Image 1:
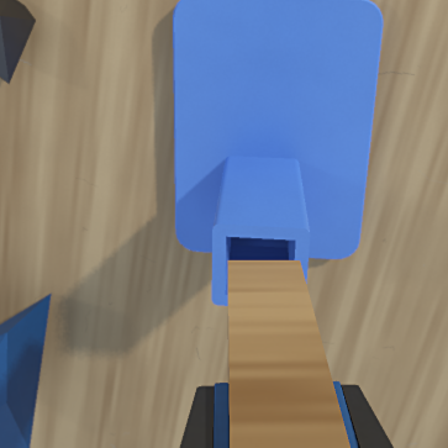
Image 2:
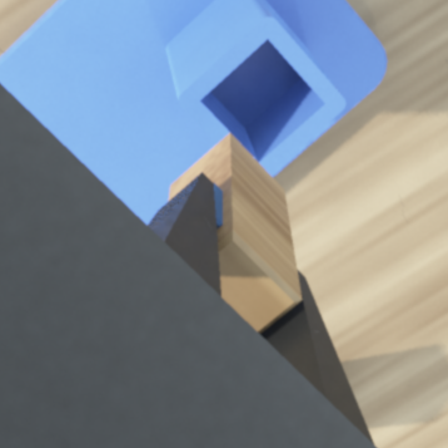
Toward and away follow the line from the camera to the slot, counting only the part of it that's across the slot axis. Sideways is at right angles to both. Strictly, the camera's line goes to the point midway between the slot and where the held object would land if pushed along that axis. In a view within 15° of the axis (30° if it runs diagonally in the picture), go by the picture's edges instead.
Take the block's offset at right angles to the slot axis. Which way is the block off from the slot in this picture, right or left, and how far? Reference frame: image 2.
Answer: Left, 12.5 mm
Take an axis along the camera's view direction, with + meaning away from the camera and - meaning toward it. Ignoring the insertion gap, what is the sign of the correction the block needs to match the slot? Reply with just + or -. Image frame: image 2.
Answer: -
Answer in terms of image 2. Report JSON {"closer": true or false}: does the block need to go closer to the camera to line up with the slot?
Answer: {"closer": true}
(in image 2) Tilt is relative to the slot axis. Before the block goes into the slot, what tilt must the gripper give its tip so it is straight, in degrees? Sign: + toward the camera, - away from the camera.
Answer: +3°
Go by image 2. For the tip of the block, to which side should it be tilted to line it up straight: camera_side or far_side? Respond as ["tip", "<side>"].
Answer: ["tip", "camera_side"]
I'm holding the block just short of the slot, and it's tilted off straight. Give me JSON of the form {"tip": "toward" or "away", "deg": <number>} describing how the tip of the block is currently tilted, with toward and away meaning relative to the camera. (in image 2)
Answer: {"tip": "away", "deg": 3}
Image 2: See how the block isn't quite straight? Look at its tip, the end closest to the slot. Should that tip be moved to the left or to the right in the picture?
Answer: Left
